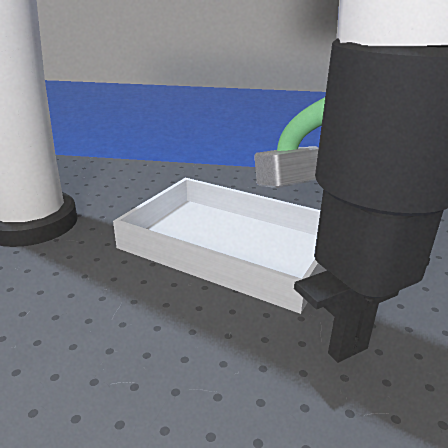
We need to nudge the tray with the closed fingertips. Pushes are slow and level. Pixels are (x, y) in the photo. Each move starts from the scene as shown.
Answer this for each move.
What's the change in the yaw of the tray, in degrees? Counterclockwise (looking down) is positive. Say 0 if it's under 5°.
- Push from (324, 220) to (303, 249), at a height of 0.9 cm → -22
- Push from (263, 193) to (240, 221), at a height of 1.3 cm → 0
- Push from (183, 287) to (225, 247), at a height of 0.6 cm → 0
